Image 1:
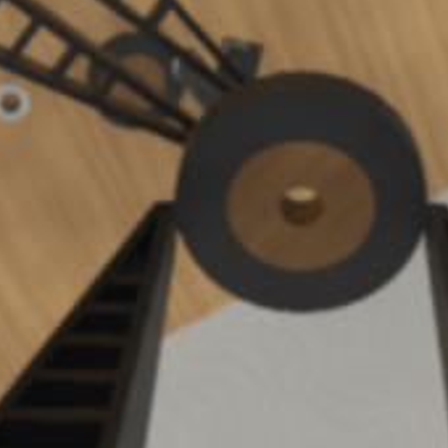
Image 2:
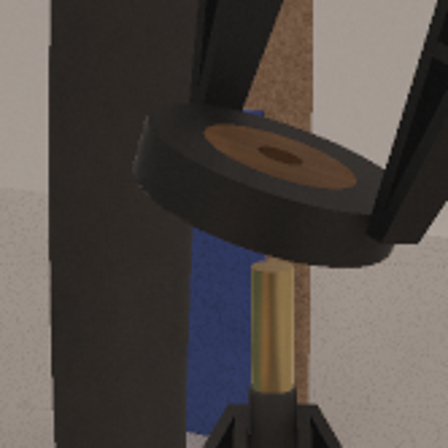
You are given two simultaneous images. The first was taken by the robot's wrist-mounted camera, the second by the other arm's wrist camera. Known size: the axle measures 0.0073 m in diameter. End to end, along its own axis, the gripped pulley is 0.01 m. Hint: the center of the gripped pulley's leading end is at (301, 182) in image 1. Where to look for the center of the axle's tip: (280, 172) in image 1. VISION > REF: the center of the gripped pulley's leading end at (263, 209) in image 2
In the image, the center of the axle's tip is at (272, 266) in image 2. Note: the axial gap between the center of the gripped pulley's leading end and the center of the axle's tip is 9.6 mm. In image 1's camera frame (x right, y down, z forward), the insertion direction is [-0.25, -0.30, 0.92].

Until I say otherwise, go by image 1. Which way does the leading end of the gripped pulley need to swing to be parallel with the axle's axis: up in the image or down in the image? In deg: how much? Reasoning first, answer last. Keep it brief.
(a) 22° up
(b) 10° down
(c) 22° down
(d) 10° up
Leading end at (301, 182)
10 mm back along its center line: (301, 208)
If it were straight, that would be at (316, 198)
The difference has a component of 9.6 px down in the image
At about 5.35 px/mm, that's 9.6 / 5.35 = 1.8 mm
Its back end leans asin(1.8 / 10) = 10° that way, so its leading end points up in the image
Final answer: b

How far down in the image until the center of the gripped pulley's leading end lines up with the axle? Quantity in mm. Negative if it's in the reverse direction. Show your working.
Leading end at (301, 182), axle at (280, 172)
Gap along the axis ≈ 9.6 mm
Pushed straight on, it lands at (288, 167)
Its miss has a component of 3.9 px up in the image
Scale that way ≈ 4.99 px/mm
Offset = 3.9 / 4.99 = 0.8 mm
Final answer: 0.8

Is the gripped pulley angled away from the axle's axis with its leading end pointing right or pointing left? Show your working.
Leading end at (301, 182)
10 mm back along its center line: (301, 208)
If it were straight, that would be at (316, 198)
The difference has a component of 14.3 px left
At about 5.46 px/mm, that's 14.3 / 5.46 = 2.6 mm
Its back end leans asin(2.6 / 10) = 15° that way, so its leading end points right
Final answer: right
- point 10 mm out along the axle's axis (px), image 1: (293, 187)
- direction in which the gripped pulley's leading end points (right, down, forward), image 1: [0.02, -0.48, 0.88]
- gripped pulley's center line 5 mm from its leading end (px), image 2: (272, 181)
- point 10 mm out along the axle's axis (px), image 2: (272, 208)
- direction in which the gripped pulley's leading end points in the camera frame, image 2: [-0.30, 0.85, 0.43]
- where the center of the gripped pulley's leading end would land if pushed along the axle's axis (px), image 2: (263, 265)
